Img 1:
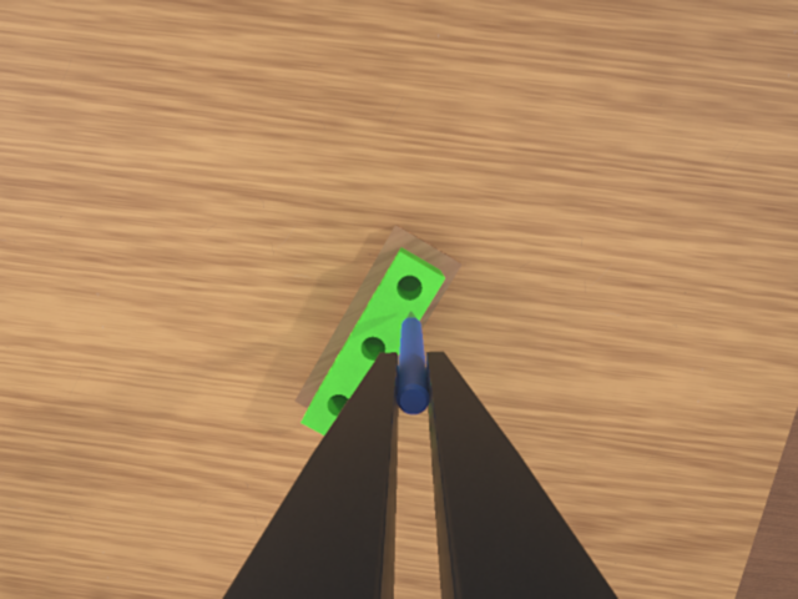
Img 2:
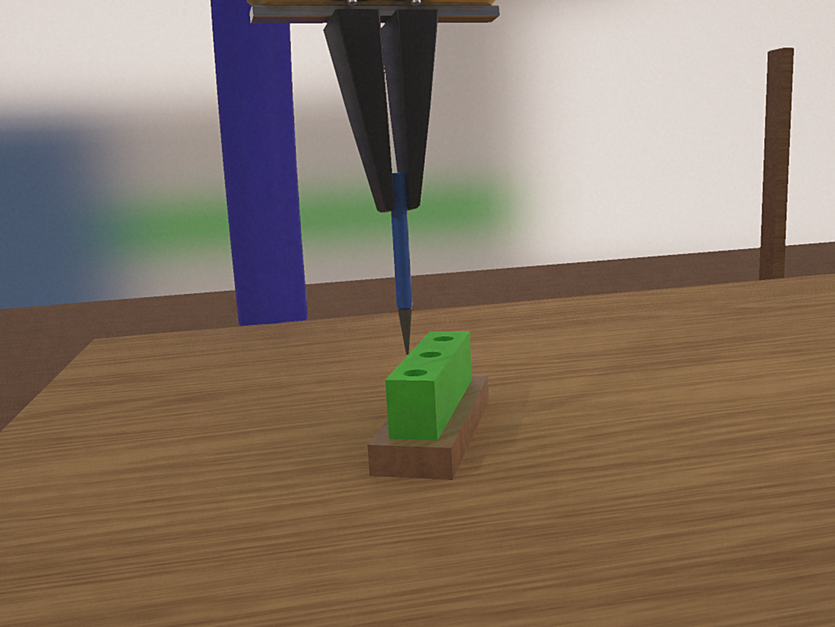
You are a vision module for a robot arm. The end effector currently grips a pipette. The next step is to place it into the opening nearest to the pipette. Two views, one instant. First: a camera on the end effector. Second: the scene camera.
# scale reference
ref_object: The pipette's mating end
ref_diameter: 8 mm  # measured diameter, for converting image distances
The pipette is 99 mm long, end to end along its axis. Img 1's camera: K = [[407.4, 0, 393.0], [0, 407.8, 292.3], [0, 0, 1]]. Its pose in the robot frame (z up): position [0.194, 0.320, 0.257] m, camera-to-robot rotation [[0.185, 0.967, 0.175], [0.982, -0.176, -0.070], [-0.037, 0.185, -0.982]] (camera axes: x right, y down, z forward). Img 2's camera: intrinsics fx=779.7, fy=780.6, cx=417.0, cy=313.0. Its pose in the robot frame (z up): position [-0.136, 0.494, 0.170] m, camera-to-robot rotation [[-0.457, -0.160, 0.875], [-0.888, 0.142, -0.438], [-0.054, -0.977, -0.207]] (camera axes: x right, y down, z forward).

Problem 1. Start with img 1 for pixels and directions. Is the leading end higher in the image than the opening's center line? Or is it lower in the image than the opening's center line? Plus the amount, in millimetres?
Lower, 11.1 mm

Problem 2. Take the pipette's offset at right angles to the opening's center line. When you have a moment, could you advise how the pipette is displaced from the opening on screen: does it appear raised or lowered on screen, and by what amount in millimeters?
Lowered, 11.1 mm
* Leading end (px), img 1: [411, 312]
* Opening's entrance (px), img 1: [409, 287]
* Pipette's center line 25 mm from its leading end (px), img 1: [411, 325]
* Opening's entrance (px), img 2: [415, 372]
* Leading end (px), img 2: [407, 354]
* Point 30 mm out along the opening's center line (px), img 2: [412, 319]
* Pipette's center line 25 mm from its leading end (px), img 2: [404, 310]
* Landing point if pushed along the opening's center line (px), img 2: [408, 368]
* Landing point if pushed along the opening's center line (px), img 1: [411, 309]
